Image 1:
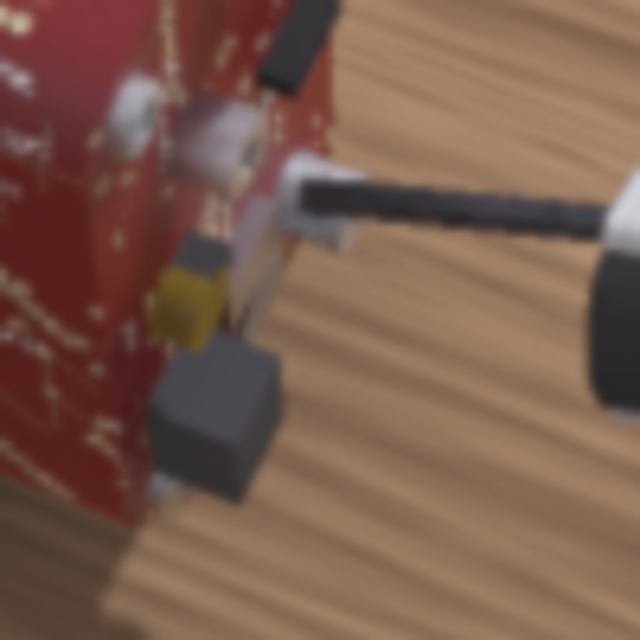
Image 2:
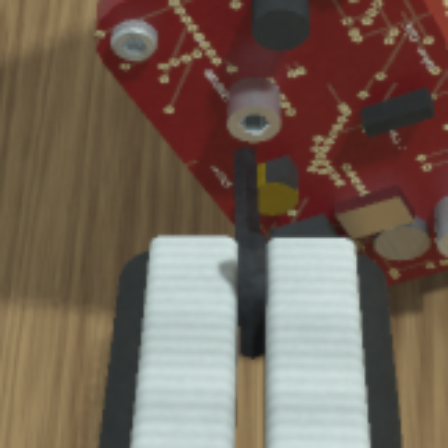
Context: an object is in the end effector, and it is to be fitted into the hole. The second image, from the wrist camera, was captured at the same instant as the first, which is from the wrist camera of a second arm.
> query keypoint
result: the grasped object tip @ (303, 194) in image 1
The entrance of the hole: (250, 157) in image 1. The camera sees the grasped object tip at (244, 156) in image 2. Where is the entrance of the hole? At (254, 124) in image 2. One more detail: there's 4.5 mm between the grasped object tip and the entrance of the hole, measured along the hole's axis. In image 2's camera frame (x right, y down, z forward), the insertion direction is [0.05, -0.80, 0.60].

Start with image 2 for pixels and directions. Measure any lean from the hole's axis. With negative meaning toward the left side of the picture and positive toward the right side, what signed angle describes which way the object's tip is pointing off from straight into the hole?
-2°
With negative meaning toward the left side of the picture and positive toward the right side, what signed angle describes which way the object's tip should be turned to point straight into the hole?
+2°
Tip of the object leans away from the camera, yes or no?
Yes
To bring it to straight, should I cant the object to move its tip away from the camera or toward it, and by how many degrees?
Tip toward the camera, 17°
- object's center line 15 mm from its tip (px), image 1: (515, 215)
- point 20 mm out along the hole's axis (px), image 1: (524, 262)
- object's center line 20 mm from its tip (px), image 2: (248, 258)
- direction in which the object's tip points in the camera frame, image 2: [0.05, -0.58, 0.81]
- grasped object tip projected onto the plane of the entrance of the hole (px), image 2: (244, 127)
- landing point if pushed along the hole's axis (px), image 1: (242, 171)
